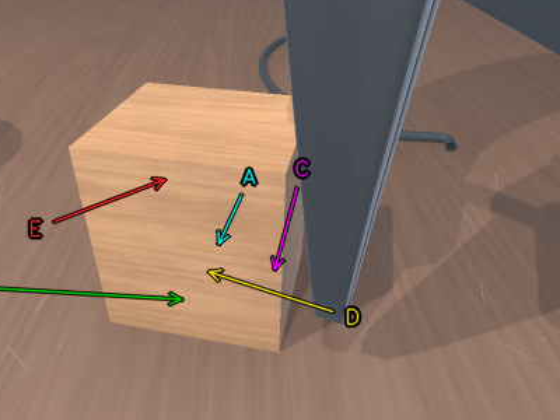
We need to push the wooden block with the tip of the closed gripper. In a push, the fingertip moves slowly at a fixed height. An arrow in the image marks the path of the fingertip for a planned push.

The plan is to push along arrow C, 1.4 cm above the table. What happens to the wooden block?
It slides, and turns clockwise by about 45° (seen from above).
